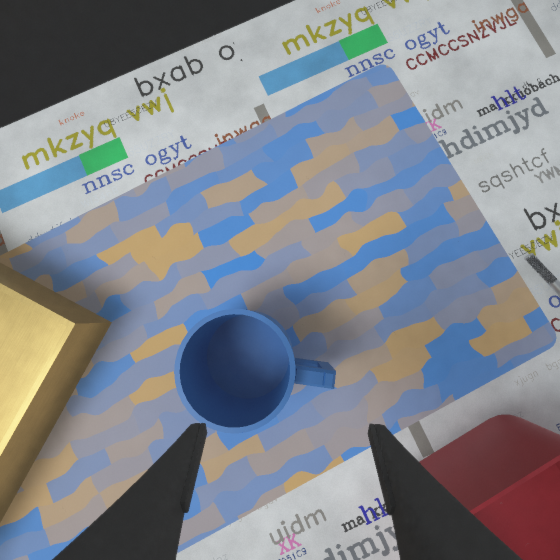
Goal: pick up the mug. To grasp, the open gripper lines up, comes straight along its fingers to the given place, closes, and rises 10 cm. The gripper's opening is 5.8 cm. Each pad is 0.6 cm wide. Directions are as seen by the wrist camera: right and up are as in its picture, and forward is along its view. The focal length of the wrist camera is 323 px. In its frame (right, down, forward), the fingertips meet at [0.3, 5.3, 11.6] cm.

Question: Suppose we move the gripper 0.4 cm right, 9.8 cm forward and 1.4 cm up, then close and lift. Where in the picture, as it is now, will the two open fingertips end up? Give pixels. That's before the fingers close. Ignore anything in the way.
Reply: [245, 338] and [333, 338]

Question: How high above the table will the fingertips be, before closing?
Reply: 6.8 cm

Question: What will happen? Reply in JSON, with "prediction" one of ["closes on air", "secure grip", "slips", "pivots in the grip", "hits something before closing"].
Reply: {"prediction": "secure grip"}
